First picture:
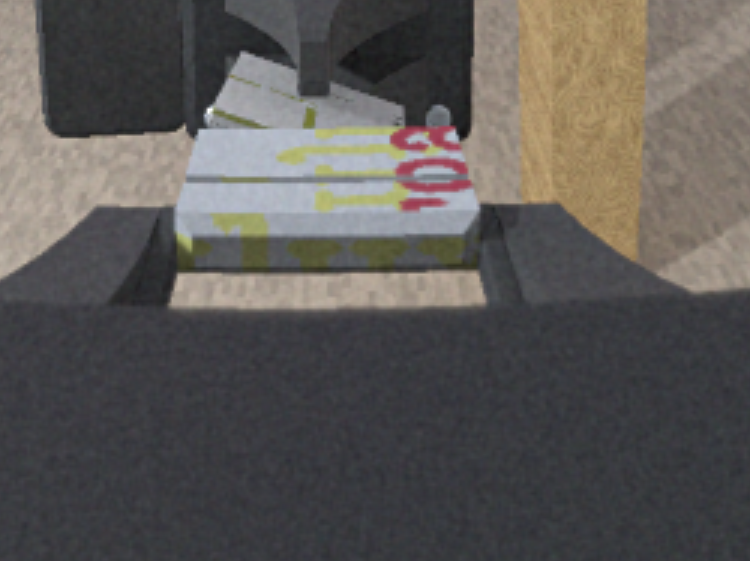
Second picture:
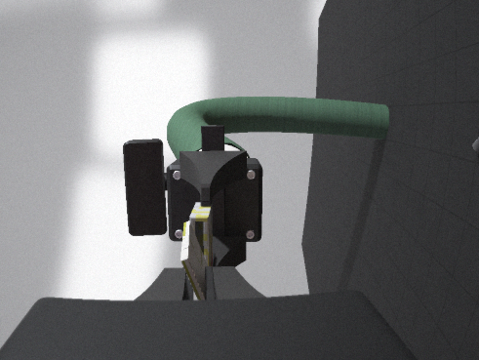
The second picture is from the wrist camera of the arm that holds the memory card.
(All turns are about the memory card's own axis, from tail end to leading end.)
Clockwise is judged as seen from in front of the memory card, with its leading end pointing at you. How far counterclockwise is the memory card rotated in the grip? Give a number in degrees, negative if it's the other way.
-19.3
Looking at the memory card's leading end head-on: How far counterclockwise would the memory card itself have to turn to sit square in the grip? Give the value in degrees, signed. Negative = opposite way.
+19.3
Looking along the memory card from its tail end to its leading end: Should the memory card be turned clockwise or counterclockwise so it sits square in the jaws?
clockwise
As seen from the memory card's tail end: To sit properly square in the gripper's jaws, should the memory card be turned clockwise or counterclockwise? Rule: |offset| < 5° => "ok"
clockwise
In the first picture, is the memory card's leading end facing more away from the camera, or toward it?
toward
